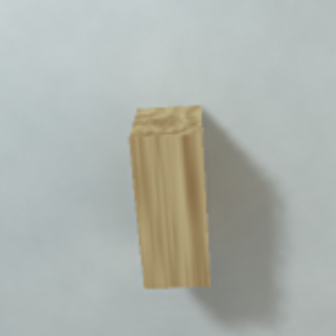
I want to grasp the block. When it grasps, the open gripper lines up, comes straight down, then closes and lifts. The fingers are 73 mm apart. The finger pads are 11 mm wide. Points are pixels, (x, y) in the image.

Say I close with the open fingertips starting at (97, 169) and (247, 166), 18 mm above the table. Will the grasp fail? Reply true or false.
false
